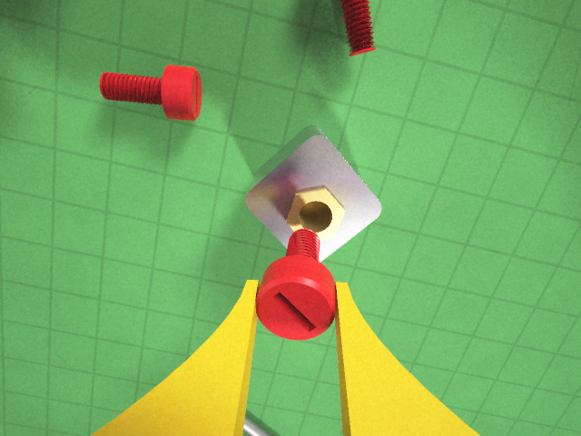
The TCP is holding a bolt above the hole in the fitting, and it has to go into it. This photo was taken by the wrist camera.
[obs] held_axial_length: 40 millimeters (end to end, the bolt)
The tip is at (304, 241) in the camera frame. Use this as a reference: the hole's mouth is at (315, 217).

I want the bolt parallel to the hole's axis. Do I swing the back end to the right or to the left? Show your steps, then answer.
Tip at (304, 241)
30 mm back along its center line: (297, 290)
If it were straight, that would be at (308, 280)
The difference has a component of 12.0 px to the left
At about 3.3 px/mm, that's 12.0 / 3.3 = 3.6 mm
Its back end leans asin(3.6 / 30) = 7° that way, so its tip points to the right
=> right
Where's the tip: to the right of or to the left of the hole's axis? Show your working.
Tip at (304, 241), hole at (315, 217)
Gap along the axis ≈ 11.4 mm
Pushed straight in, it lands at (303, 230)
Its miss has a component of 13.9 px to the left
Scale that way ≈ 2.47 px/mm
Offset = 13.9 / 2.47 = 5.6 mm
=> left
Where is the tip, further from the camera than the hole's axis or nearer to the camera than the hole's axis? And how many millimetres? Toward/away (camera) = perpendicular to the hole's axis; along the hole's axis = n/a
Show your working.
Tip at (304, 241), hole at (315, 217)
Gap along the axis ≈ 11.4 mm
Pushed straight in, it lands at (303, 230)
Its miss has a component of 11.6 px further from the camera
Scale that way ≈ 2.31 px/mm
Offset = 11.6 / 2.31 = 5.0 mm
=> further, 5.0 mm
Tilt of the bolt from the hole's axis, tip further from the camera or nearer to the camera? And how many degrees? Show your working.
Tip at (304, 241)
30 mm back along its center line: (297, 290)
If it were straight, that would be at (308, 280)
The difference has a component of 8.4 px further from the camera
At about 2.92 px/mm, that's 8.4 / 2.92 = 2.9 mm
Its back end leans asin(2.9 / 30) = 6° that way, so its tip points nearer to the camera
=> nearer, 6 deg
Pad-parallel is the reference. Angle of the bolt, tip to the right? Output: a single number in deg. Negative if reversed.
4
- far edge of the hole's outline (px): (317, 232)
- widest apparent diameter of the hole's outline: 34 px
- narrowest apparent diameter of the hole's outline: 31 px
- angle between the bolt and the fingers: 11 deg
